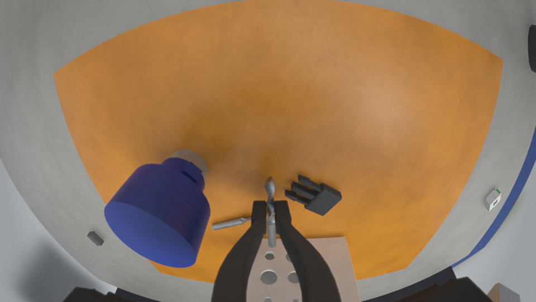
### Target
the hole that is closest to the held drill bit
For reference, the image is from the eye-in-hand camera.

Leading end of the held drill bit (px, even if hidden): (272, 244)
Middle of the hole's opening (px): (269, 255)
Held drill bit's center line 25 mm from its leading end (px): (271, 228)
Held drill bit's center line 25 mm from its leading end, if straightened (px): (272, 228)
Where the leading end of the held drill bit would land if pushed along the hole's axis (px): (272, 253)
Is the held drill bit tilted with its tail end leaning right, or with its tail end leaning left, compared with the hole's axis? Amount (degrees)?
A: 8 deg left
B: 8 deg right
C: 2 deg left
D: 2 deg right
C
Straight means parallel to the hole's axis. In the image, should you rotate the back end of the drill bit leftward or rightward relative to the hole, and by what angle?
Rightward, 2°
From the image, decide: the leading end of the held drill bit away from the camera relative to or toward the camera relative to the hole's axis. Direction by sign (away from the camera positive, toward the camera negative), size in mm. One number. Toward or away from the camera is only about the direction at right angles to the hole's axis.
2
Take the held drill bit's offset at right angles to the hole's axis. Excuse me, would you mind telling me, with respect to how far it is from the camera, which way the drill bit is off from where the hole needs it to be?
Too far from the camera
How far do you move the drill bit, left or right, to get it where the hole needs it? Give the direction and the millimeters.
2 mm left
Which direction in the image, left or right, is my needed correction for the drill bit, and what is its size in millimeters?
Left, 2 mm
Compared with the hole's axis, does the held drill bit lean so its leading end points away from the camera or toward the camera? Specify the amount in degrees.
0 deg
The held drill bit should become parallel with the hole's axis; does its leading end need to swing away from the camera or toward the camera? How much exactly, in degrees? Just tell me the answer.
0 deg
